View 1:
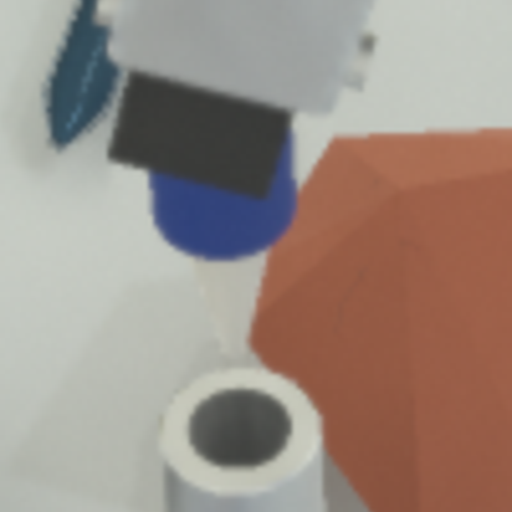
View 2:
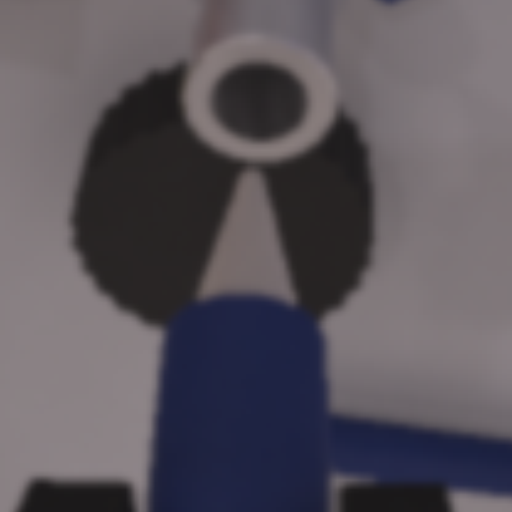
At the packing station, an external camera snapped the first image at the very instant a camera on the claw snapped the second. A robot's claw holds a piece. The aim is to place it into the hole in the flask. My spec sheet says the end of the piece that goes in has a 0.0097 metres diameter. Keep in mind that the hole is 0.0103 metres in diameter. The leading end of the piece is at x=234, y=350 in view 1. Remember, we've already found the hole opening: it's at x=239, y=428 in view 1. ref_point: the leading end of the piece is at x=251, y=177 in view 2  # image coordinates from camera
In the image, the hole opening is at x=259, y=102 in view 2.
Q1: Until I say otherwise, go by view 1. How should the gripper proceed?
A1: It's lined up and straight, so slide it straight in.
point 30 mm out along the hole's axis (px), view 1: x=226, y=227
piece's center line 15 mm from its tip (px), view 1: x=227, y=250
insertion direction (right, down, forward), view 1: [0.05, 0.64, 0.77]
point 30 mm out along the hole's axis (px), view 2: x=242, y=318
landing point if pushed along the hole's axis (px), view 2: x=258, y=102
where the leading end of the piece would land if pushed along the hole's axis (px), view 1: x=239, y=427
